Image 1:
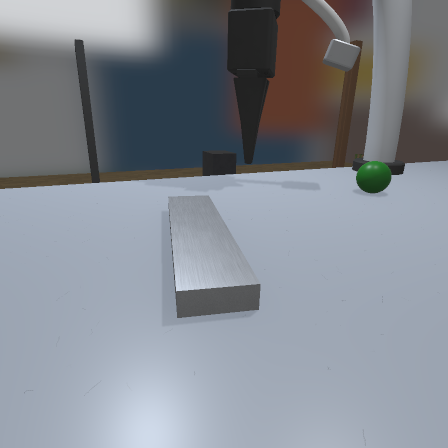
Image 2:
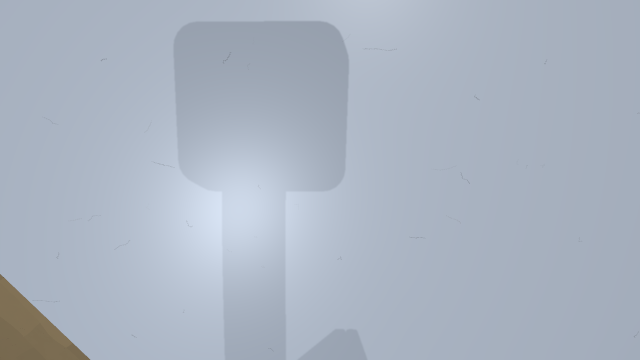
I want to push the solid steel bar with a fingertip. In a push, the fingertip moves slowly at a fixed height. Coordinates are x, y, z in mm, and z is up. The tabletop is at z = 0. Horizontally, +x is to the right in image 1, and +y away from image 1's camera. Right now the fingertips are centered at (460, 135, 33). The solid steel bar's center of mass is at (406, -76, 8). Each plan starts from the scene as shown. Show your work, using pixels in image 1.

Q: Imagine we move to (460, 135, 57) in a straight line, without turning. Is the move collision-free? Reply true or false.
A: Path of the gripper's tip: (248, 163) to (249, 145)
Height above the table: 33 mm to 57 mm
Nothing is in the way.
Answer: true

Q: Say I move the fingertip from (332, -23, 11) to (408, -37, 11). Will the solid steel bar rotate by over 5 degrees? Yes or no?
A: Center of mass: (198, 234)
Path: (124, 209) to (204, 215)
Looking along the push, its line passes 39 mm left of the center of mass.
Pushing on the left turns it clockwise.
Answer: Yes

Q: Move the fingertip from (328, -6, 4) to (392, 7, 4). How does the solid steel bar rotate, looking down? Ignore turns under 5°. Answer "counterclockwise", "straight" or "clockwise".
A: Center of mass: (198, 234)
Path: (125, 210) to (191, 208)
Looking along the push, its line passes 84 mm left of the center of mass.
Pushing on the left turns it clockwise.
Answer: clockwise

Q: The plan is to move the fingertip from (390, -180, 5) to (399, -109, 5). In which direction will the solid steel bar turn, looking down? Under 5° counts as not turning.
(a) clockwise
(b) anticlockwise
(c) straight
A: Center of mass: (198, 234)
Path: (144, 321) to (183, 255)
Looking along the push, its line passes 3 mm left of the center of mass.
The fingertip meets that side 72° from head-on, so it slides along it, and the force ends up right of the center of mass.
That turns it counterclockwise.
Answer: b

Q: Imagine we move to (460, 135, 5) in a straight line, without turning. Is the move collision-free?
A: Path of the gripper's tip: (248, 163) to (247, 182)
Height above the table: 33 mm to 5 mm
Nothing is in the way.
Answer: Yes.

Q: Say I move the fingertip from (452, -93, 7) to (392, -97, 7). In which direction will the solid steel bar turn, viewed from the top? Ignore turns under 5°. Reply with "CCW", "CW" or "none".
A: Center of mass: (198, 234)
Path: (259, 245) to (176, 245)
Looking along the push, its line passes 19 mm left of the center of mass.
Pushing on the left turns it clockwise.
Answer: CW

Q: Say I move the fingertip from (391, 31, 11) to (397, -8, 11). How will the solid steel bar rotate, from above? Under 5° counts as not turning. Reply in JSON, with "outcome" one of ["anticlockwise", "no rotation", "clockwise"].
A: Center of mass: (198, 234)
Path: (192, 196) to (194, 206)
The line of the push goes through the center of mass.
That leaves almost no lever to turn it.
Answer: {"outcome": "no rotation"}

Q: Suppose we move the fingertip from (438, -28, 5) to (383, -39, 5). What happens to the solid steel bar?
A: Center of mass: (198, 234)
Path: (236, 218) to (176, 221)
Looking along the push, its line passes 41 mm right of the center of mass.
Pushing on the right turns it counterclockwise.
Answer: It slides, and turns counterclockwise by about 25° (seen from above).
